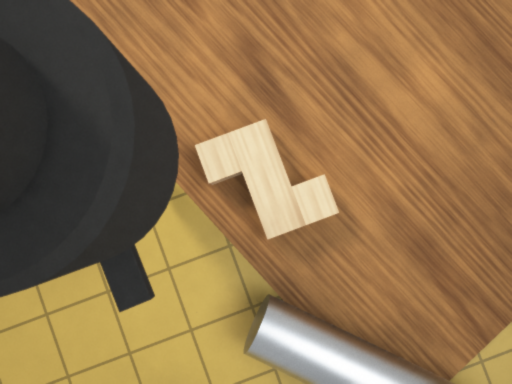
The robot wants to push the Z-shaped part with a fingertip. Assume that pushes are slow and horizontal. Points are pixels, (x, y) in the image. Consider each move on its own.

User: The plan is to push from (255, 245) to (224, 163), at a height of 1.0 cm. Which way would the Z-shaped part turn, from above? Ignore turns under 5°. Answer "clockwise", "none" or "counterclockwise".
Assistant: clockwise

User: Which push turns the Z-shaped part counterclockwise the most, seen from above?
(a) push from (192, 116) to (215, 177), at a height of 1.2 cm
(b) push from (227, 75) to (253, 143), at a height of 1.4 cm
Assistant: (a)

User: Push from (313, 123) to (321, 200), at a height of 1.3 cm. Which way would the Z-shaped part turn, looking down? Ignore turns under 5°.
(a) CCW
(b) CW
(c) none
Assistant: b

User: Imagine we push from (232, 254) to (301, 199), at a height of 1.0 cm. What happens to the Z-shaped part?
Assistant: It slides, and turns counterclockwise by about 40° (seen from above).

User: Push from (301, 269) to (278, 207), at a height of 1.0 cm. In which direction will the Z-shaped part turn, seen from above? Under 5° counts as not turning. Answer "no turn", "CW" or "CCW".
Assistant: no turn

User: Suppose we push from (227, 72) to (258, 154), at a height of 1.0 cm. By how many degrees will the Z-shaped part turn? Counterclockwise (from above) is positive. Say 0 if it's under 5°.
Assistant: 0

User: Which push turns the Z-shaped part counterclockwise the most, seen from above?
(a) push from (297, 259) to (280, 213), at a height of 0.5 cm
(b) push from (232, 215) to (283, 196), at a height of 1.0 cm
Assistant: (b)

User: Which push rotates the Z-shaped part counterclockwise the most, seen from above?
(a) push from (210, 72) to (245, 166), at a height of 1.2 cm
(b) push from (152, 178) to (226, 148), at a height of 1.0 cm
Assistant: (a)

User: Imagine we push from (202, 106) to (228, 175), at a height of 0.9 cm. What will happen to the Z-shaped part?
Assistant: It slides, and turns counterclockwise by about 20° (seen from above).

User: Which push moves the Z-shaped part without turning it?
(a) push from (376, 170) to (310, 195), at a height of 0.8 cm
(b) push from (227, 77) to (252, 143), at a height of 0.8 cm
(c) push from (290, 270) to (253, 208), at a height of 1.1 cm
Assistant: (b)

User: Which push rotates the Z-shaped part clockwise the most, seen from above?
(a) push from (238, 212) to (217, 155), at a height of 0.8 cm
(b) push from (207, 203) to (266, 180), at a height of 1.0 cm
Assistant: (a)
